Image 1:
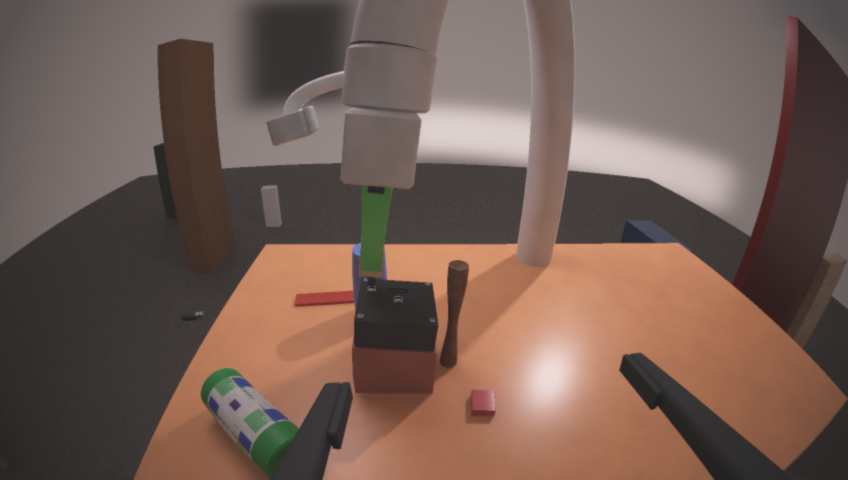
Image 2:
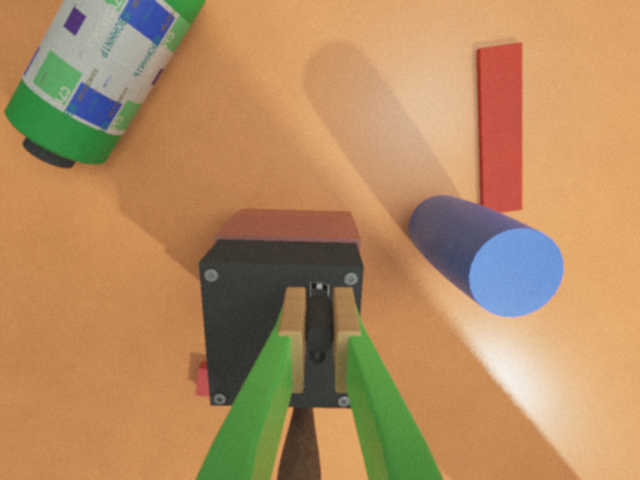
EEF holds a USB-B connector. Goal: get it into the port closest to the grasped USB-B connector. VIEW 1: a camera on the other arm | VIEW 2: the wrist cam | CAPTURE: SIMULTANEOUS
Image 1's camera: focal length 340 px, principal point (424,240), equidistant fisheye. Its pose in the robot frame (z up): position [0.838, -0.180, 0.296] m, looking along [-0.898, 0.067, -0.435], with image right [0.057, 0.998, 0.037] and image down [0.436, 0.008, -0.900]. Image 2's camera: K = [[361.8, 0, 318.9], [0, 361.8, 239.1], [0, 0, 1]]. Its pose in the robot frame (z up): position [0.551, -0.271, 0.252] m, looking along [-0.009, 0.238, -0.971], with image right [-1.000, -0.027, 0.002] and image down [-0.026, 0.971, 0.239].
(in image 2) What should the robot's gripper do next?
Tilt the USB-B connector's back end 4 degrees away from the camera, pivoting on its leading end. Then guide it straight in.
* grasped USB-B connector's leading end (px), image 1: (371,284)
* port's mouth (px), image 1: (371,288)
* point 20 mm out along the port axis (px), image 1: (372,272)
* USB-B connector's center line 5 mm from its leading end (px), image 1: (371,279)
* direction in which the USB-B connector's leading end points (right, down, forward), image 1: [-0.04, 0.90, 0.44]
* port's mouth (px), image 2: (319,291)
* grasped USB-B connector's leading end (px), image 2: (319,297)
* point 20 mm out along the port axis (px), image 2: (319,313)
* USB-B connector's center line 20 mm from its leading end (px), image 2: (319,317)
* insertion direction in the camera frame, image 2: [0.00, -0.31, 0.95]
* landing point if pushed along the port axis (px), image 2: (319,291)
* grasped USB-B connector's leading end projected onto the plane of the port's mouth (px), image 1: (371,288)
